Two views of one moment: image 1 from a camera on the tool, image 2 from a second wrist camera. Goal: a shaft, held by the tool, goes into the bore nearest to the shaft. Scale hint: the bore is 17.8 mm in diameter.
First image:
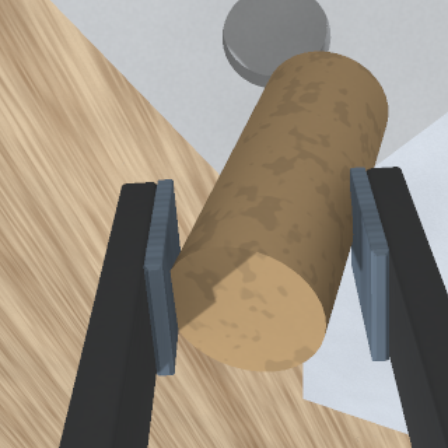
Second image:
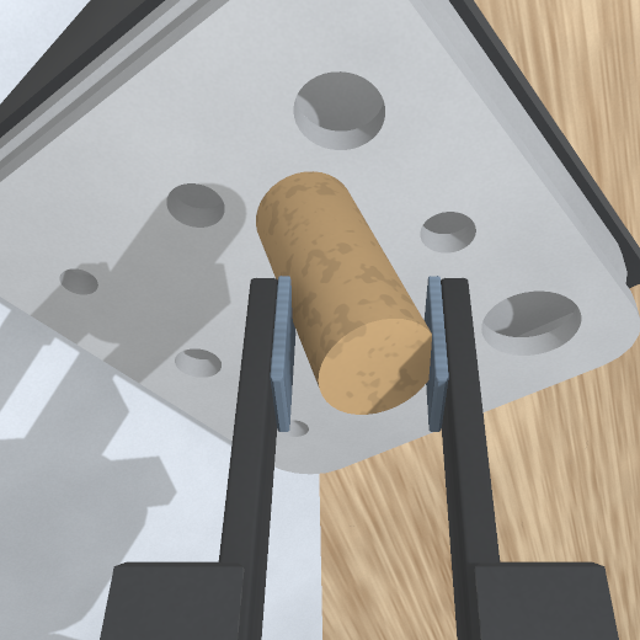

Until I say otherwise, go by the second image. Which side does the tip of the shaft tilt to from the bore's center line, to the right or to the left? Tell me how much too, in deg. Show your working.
Tip at [305, 216]
30 mm back along its center line: [357, 323]
If it were straight, that would be at [296, 354]
The difference has a component of 58.7 px to the right
At about 6.85 px/mm, that's 58.7 / 6.85 = 8.6 mm
Its back end leans asin(8.6 / 30) = 17° that way, so its tip points to the left
Final answer: 17° left
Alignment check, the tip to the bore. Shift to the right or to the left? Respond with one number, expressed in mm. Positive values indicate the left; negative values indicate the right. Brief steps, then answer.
Tip at [305, 216], bore at [339, 112]
Gap along the axis ≈ 30.2 mm
Pushed straight in, it lands at [311, 110]
Its miss has a component of 28.0 px to the left
Scale that way ≈ 5.18 px/mm
Offset = 28.0 / 5.18 = 5.4 mm
Final answer: -5.4
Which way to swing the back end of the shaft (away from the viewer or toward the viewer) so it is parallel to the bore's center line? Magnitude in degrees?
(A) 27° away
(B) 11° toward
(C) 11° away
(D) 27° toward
C
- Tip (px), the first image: [325, 107]
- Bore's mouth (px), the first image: [276, 38]
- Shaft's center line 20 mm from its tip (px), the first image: [290, 194]
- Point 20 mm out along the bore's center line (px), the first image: [282, 80]
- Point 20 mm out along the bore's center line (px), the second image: [337, 179]
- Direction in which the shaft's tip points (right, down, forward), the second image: [-0.30, -0.63, 0.71]
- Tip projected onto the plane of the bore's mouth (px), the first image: [309, 38]
